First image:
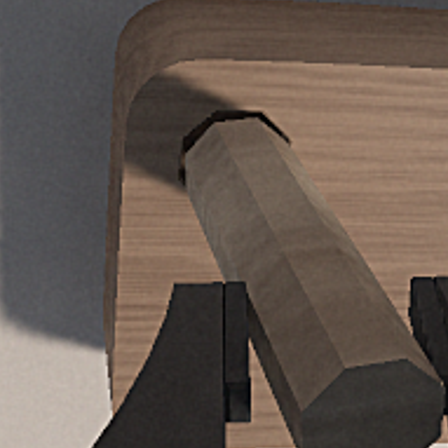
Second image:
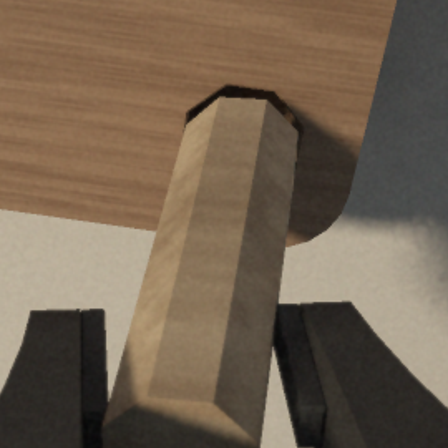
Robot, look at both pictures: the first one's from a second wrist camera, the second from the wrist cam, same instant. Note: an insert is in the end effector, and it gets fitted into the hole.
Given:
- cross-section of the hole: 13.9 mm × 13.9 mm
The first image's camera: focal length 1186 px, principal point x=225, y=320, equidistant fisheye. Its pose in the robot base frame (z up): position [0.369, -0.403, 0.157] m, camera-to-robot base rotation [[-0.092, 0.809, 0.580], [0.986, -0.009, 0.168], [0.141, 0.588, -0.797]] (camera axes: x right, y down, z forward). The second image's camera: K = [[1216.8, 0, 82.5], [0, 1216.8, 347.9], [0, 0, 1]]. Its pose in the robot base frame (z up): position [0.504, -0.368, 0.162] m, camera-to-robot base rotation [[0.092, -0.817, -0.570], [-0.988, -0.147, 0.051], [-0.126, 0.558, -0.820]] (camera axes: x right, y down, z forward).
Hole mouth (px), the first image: x=234, y=160
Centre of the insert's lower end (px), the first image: x=237, y=168
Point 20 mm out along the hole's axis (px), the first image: x=260, y=242
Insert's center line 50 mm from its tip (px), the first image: x=355, y=389
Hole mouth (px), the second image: x=241, y=141
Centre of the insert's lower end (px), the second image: x=240, y=148
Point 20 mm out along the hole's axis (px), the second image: x=237, y=218
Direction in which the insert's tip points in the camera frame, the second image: [0.20, -0.61, 0.77]
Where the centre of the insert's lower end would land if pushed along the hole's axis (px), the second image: x=241, y=141
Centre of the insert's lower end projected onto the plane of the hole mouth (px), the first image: x=235, y=160
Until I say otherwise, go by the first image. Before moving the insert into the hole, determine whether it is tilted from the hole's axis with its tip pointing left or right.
Left
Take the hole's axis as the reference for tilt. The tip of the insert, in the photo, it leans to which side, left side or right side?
left
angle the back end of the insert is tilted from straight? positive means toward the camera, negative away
+3°
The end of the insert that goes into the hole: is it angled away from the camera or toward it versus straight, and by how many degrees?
Away from the camera, 3°
